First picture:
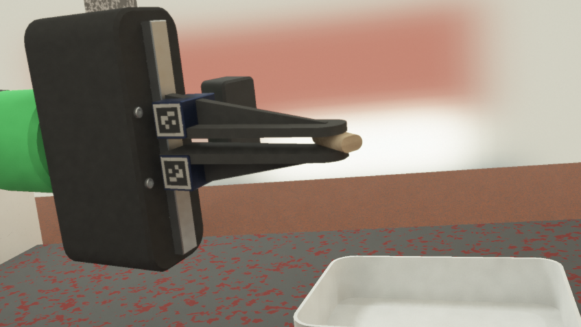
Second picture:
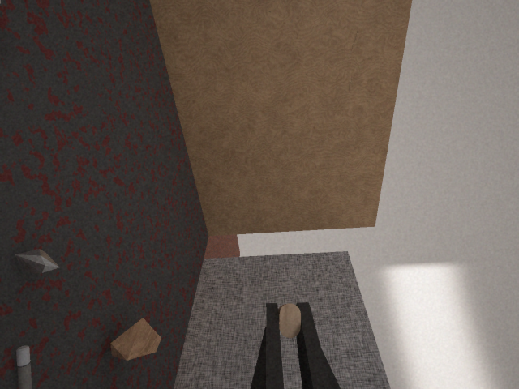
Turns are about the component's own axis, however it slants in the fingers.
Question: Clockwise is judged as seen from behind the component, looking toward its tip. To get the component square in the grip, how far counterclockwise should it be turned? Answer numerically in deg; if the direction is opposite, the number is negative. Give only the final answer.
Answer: 5

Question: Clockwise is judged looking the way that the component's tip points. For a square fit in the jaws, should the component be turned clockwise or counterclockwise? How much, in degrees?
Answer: Counterclockwise, 5°

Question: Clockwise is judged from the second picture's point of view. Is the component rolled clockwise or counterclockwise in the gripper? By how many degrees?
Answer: Clockwise, 5°

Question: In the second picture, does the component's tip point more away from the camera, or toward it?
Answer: Away
